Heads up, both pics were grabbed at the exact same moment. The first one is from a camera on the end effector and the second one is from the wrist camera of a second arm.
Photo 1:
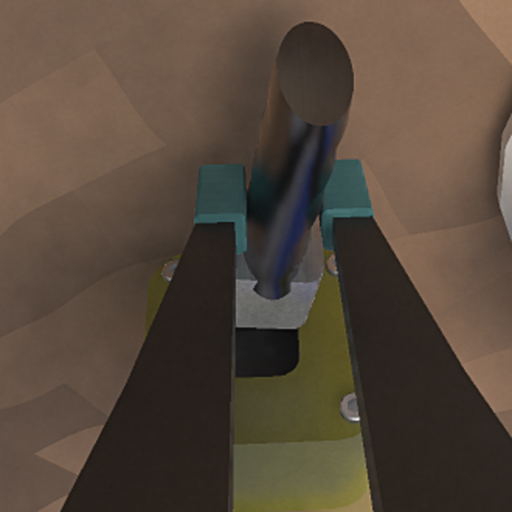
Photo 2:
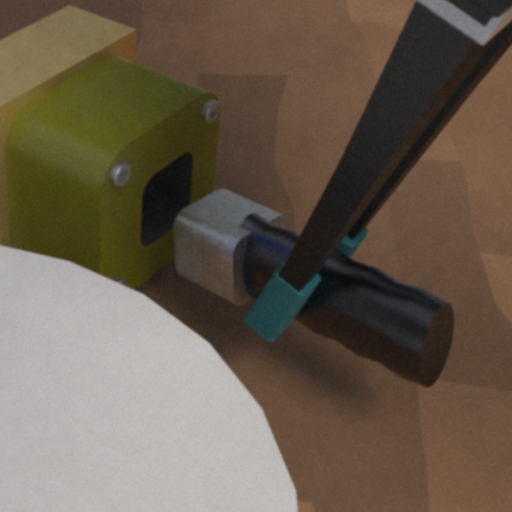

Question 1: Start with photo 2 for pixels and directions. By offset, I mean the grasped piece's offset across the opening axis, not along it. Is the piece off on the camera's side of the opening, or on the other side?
the camera's side

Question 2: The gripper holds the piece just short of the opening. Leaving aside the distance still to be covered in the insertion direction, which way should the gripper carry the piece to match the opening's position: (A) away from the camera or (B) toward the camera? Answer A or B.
A

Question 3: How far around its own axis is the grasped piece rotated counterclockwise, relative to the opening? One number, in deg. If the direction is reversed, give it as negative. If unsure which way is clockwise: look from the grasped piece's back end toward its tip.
0.0

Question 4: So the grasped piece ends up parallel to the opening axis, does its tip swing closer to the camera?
Yes

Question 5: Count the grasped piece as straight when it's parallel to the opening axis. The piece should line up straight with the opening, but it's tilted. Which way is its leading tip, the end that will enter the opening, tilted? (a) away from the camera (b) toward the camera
a
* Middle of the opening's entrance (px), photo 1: (247, 331)
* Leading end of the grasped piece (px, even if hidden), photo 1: (259, 287)
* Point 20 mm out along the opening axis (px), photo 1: (243, 267)
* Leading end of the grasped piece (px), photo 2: (200, 231)
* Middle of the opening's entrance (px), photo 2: (167, 199)
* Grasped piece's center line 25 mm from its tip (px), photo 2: (288, 273)
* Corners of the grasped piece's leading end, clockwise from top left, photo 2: (172, 214), (224, 185), (225, 246), (175, 276)
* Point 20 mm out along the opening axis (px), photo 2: (241, 233)
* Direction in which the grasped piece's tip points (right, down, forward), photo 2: [-0.66, -0.36, 0.66]
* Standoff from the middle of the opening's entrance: 0.011 m
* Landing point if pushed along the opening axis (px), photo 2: (159, 212)
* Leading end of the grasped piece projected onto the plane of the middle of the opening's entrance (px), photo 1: (261, 322)

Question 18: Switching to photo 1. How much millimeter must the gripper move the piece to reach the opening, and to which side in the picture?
3 mm to the left

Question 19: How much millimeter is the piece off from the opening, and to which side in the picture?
3 mm to the right
